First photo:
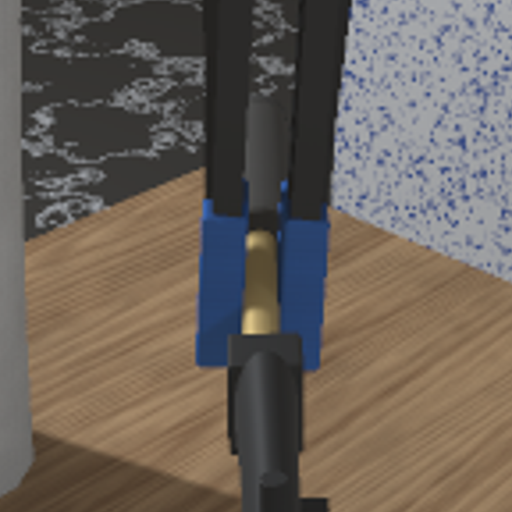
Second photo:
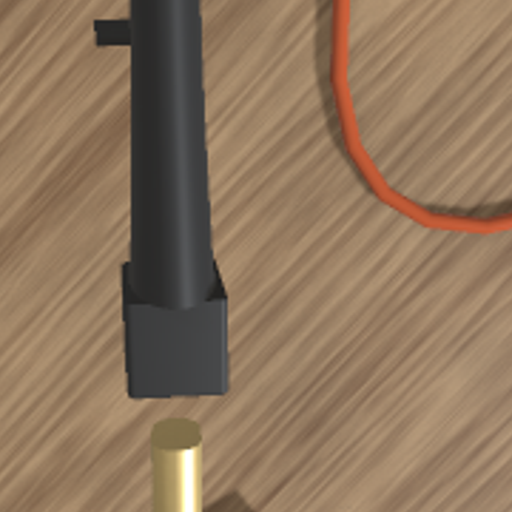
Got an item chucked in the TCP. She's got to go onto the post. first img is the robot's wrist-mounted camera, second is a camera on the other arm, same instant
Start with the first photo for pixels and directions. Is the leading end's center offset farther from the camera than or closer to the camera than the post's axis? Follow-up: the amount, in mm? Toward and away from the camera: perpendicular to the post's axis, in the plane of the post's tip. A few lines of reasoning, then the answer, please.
The first photo: leading end at [264, 376], post at [261, 376]
The second photo: leading end at [174, 372], post at [176, 434]
Let g be the gap along the axis, d the offset away from the first photo's camera, and s the offset to the right in the first photo
s ≈ 0.5 mm
In the first photo it looks -0.1 mm out along the axis: 0.46 g + 0.89 d = -0.1
In the second photo it looks 5.9 mm out along the axis: 0.9 g + 0.43 d - 0.03 s = 5.9
Solving: g = 8.8 mm, d = -4.7 mm
Answer: closer, 4.7 mm
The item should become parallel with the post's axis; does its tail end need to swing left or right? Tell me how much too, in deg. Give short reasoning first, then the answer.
Leading end at [264, 376]
30 mm back along its center line: [271, 501]
If it were straight, that would be at [267, 506]
The difference has a component of 4.3 px right
At about 9.45 px/mm, that's 4.3 / 9.45 = 0.5 mm
Its tail end leans asin(0.5 / 30) = 1° that way, so its leading end points left
Answer: left, 1°
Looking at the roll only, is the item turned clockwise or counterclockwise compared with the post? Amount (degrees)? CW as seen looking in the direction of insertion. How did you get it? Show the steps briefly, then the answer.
Across its leading end, its midline runs from [227, 377] to [301, 374]
Matched to the post, that would run from [228, 374] to [301, 377]
So it's rolled about 4° counterclockwise
Answer: counterclockwise, 4°
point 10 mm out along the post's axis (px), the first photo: [261, 413]
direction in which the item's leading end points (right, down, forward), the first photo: [-0.11, -0.32, 0.94]
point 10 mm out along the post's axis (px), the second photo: [175, 342]
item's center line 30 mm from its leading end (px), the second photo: [166, 51]
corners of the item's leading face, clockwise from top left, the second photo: [124, 350], [215, 346], [229, 395], [127, 401]
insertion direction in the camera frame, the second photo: [0.00, 0.94, 0.33]
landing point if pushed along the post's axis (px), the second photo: [175, 454]
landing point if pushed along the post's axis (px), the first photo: [264, 345]
